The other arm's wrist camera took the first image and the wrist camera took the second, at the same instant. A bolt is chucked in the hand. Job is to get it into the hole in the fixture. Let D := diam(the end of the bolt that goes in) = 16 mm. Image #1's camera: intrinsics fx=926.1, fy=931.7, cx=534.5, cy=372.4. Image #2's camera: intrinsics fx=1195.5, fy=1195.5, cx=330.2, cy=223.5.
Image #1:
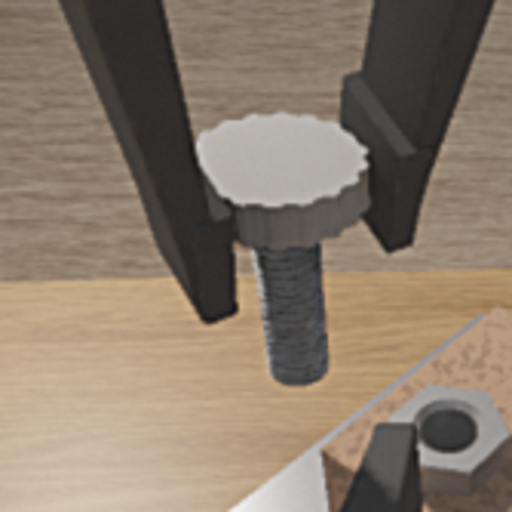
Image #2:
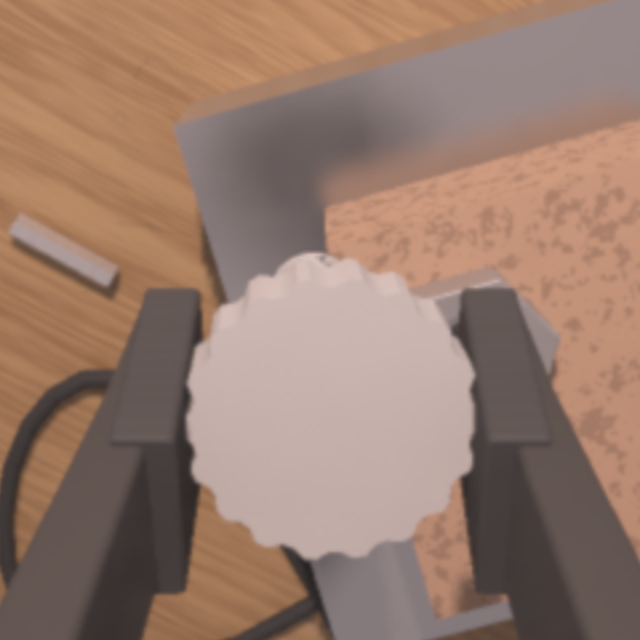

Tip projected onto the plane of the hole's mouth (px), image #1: [308, 427]

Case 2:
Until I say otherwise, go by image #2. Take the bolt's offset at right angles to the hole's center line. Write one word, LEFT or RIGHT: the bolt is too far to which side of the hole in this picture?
LEFT
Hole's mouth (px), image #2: [476, 361]
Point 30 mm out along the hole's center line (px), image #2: [499, 417]
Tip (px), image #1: [299, 367]
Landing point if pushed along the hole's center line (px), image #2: [313, 261]

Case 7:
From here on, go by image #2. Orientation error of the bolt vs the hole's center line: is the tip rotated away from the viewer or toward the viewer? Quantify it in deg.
0 deg
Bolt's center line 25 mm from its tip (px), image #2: [320, 336]
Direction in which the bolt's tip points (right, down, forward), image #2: [-0.05, -0.21, 0.98]

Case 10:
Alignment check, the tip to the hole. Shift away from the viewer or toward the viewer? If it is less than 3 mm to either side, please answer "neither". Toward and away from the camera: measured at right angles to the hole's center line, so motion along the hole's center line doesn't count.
Away

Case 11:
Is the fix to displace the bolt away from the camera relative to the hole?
Yes
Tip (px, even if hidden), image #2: [313, 294]
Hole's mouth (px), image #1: [449, 425]
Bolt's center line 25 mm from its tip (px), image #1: [291, 291]
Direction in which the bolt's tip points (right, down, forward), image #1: [-0.10, 0.73, 0.68]

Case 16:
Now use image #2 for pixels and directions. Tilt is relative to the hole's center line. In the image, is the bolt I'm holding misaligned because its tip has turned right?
No
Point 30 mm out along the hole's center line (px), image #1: [450, 348]
